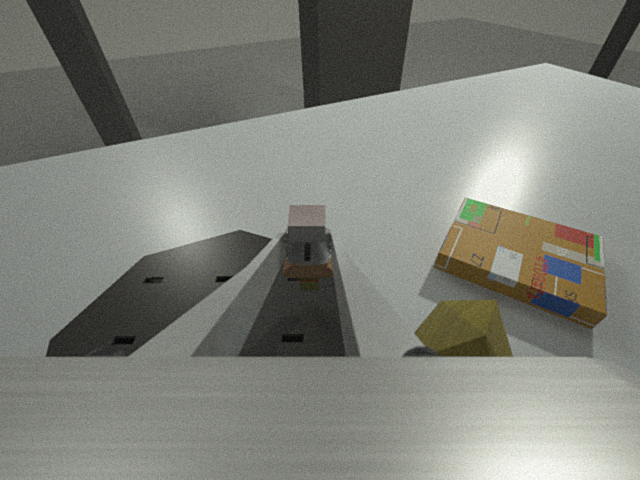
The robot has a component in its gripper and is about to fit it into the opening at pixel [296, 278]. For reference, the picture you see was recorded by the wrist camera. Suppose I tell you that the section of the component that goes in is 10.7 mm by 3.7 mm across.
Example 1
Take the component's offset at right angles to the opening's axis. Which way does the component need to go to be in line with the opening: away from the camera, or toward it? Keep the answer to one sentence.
It needs to go away from the camera.
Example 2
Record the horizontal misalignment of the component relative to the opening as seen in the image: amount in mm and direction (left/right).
7.3 mm right
